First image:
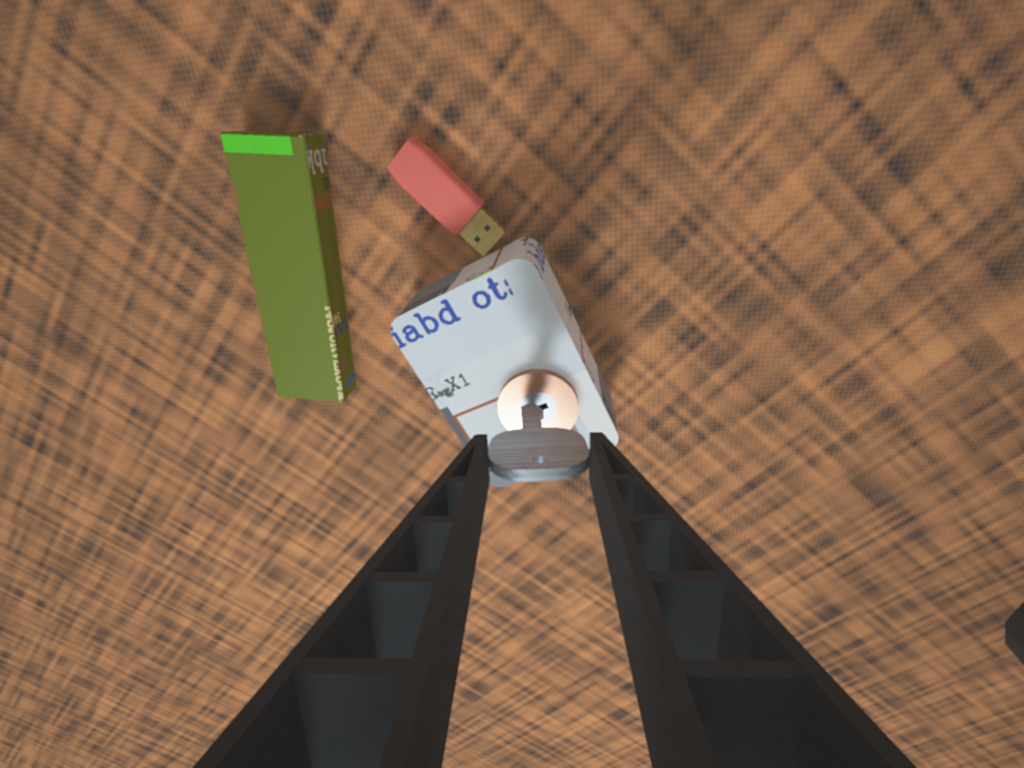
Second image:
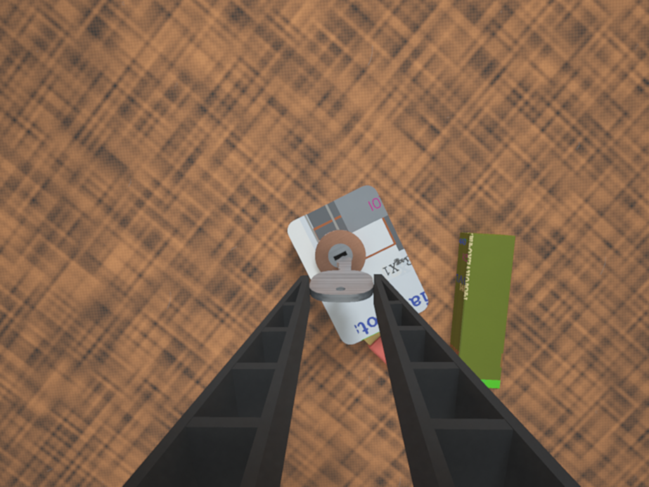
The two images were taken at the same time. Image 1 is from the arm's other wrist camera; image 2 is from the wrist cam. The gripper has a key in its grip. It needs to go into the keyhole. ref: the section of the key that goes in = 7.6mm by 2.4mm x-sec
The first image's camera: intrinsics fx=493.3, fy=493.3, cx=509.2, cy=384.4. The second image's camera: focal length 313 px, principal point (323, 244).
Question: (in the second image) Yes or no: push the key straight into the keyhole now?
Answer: No. Tilt the key's rear end 6 degrees right and 11 degrees up in the image, pivoting on its tip. Turn it 24 degrees counterclockwise, as seen from its rear end. Move the key 2.3 mm left and 1.4 mm up in the image. Then push it straight in.
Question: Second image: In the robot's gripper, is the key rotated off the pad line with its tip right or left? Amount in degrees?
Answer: right, 3 degrees
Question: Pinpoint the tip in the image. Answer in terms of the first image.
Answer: (531, 406)
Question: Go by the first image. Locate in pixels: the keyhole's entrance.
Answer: (537, 409)
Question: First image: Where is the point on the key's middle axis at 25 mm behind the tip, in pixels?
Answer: (535, 434)
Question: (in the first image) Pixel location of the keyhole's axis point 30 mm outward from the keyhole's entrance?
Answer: (533, 460)
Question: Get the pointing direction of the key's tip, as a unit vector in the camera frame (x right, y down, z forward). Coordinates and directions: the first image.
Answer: [-0.01, -0.30, 0.95]
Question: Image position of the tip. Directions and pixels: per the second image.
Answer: (344, 258)
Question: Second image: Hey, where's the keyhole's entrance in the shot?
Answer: (340, 255)
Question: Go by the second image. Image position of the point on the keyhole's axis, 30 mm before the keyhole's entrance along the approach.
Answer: (344, 263)
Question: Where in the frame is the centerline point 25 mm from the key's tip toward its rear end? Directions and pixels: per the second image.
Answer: (342, 274)
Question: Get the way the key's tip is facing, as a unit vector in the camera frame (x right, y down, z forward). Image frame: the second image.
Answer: [0.10, -0.27, 0.96]
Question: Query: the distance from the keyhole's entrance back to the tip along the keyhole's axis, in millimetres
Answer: 0.5 mm
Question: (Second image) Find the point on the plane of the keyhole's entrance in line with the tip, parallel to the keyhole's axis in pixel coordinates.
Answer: (344, 258)
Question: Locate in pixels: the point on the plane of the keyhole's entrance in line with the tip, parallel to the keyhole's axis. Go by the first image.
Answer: (531, 405)
